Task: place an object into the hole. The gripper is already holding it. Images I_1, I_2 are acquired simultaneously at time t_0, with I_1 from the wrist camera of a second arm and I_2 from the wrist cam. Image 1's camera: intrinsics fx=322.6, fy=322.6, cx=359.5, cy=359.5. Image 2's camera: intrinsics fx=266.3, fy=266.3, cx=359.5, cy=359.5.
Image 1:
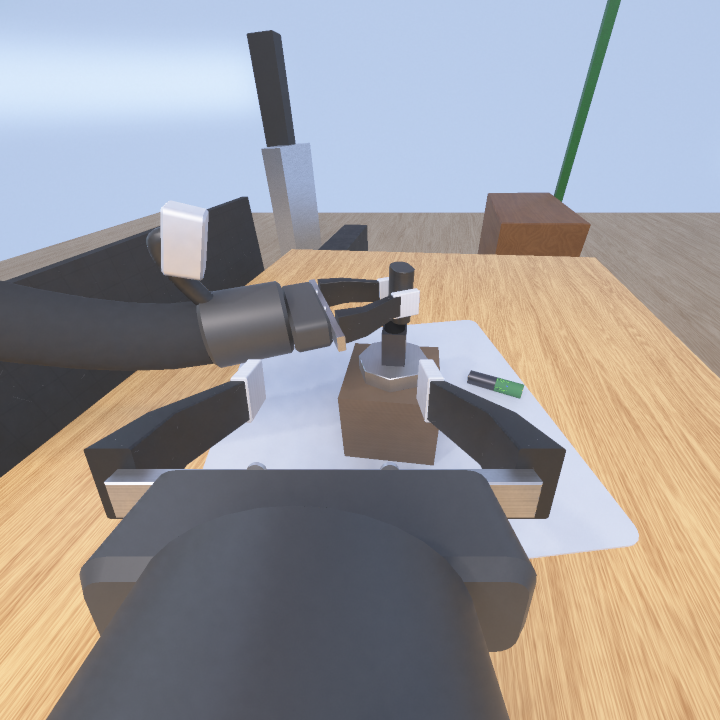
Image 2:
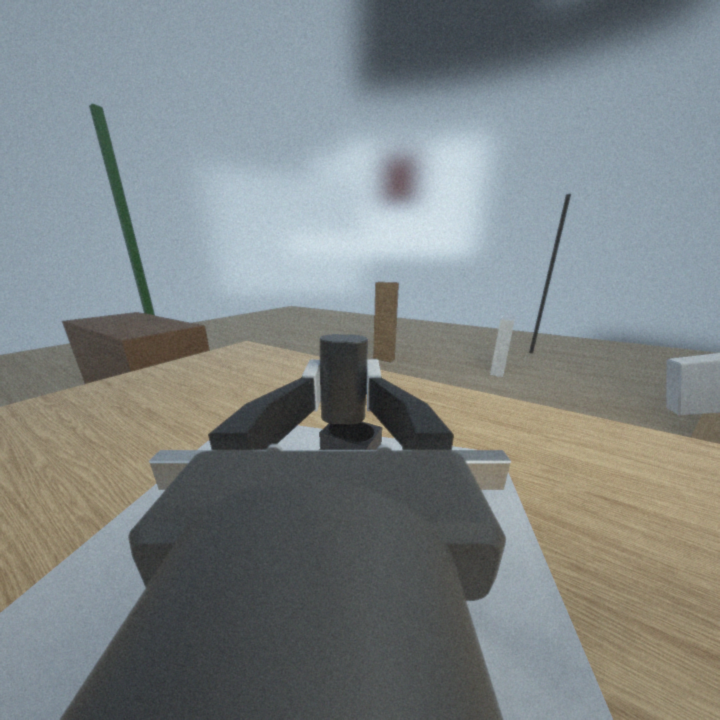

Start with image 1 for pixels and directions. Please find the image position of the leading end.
(398, 317)
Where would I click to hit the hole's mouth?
(394, 326)
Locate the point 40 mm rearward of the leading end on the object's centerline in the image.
(401, 276)
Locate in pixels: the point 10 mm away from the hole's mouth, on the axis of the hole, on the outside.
(395, 316)
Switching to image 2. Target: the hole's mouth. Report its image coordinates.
(351, 429)
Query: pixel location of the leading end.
(343, 417)
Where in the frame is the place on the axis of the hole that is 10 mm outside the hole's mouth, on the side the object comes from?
(351, 414)
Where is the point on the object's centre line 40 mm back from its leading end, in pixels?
(343, 352)
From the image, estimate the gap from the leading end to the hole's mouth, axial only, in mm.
4.7 mm
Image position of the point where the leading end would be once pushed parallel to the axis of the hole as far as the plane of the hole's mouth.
(343, 423)
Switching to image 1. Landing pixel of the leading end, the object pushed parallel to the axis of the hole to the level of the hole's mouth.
(398, 322)
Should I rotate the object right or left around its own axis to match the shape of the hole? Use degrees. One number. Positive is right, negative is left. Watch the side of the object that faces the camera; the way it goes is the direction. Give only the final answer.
-26
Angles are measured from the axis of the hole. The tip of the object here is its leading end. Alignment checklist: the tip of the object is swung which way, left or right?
left
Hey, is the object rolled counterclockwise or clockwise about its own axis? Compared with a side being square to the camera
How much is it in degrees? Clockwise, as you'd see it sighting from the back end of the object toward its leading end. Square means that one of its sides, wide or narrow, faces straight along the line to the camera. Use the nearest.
Counterclockwise, 24°
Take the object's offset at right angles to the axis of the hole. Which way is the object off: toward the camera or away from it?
Away from the camera, 6.9 mm.
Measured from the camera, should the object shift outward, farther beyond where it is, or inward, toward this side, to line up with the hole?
Inward
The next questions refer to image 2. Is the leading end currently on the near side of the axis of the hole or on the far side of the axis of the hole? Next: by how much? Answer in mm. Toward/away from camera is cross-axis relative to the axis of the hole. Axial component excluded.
Far side, 6.1 mm
